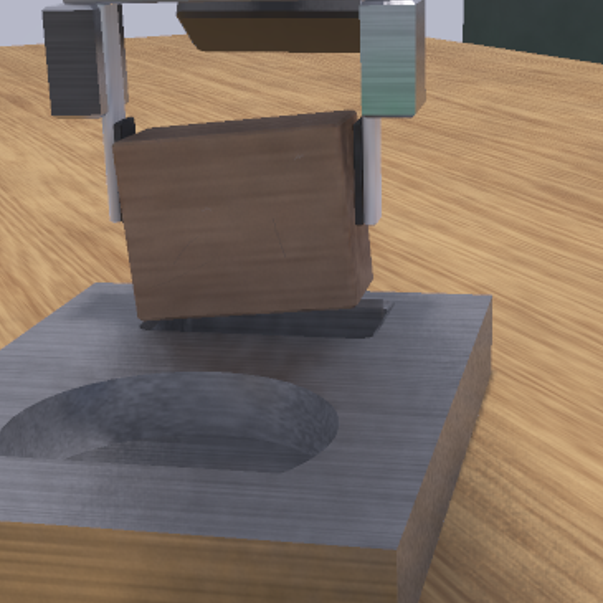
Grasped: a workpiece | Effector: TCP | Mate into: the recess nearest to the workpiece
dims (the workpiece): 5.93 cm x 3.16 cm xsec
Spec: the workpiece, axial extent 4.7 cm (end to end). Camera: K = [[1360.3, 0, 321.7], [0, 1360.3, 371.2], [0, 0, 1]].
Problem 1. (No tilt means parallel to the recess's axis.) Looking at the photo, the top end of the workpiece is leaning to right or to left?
left

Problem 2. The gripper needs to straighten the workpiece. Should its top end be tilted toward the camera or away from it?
toward

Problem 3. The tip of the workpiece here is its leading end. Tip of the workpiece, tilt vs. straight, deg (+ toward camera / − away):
3°

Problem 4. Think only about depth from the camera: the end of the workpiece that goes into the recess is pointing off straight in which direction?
Toward the camera

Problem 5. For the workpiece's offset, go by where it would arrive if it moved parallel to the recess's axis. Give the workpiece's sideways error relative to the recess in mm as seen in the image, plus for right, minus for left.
-2.9 mm

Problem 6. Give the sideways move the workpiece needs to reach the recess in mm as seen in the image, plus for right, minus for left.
+2.9 mm

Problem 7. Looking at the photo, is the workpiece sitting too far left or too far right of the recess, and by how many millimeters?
Too far left, 2.9 mm
